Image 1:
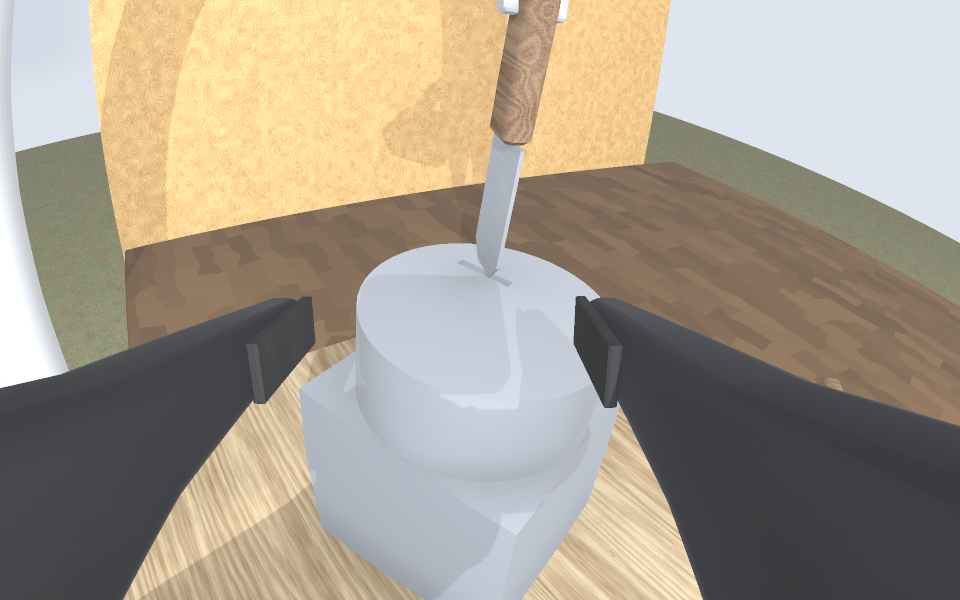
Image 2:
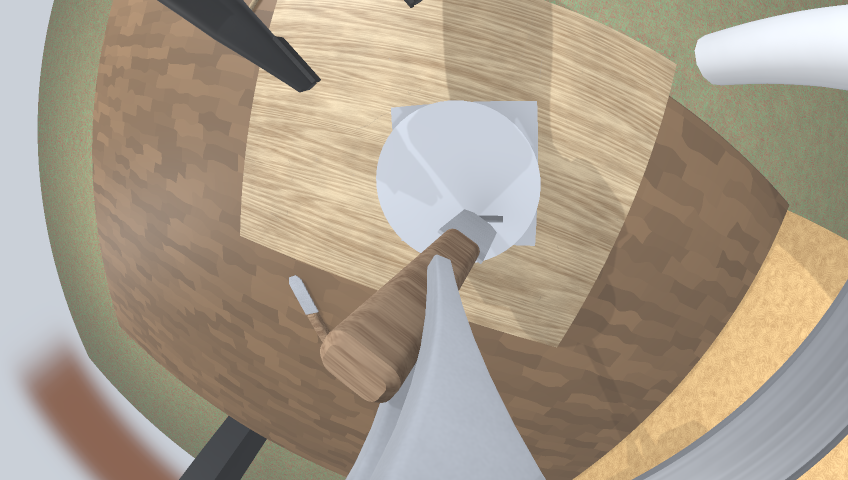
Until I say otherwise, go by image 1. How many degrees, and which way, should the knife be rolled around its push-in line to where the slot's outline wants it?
34.5° counterclockwise.
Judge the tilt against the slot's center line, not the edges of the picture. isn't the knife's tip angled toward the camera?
no
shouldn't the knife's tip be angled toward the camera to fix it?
yes
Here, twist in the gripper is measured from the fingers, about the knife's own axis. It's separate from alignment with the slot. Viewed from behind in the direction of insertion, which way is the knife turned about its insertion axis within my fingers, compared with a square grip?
Clockwise
